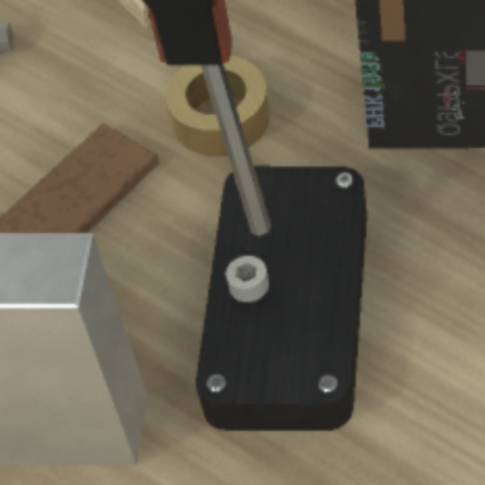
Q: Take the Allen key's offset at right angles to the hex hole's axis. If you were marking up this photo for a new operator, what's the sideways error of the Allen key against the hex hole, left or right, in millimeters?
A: Right, 6.0 mm

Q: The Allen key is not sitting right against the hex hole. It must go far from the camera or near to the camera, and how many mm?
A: Near to the camera, by 3.6 mm.

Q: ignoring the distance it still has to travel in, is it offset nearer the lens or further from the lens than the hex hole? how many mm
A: further from the lens, 3.6 mm

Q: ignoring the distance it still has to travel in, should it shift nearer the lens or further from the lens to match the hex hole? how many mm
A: nearer the lens, 3.6 mm

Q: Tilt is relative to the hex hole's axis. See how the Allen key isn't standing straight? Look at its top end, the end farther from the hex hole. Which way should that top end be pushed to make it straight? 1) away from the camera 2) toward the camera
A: 2

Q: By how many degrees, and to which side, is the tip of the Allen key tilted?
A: 5° to the right

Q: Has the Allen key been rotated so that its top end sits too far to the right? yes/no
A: no

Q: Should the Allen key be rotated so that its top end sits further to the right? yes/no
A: yes
